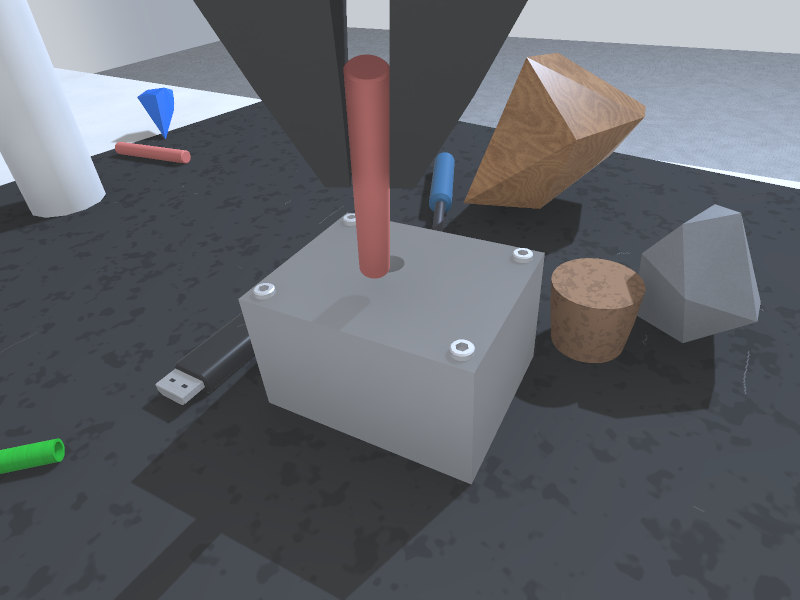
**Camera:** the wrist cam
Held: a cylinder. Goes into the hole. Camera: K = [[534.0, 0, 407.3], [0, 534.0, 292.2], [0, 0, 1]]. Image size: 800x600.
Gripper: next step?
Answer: Tilt the cylinder's tail end 3° to the left and 22° further from the camera, pivoting on its bottom. Shift the cylinder 4.4 mm to the right and 13.1 mm further from the camera. Then slide it straight in.
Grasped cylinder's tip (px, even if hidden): (374, 267)
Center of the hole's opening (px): (389, 263)
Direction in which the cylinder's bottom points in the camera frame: [-0.03, 0.54, 0.84]
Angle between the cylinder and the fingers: 8°
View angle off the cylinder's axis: 36°
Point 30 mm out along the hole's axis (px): (381, 174)
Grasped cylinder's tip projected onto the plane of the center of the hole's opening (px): (377, 288)
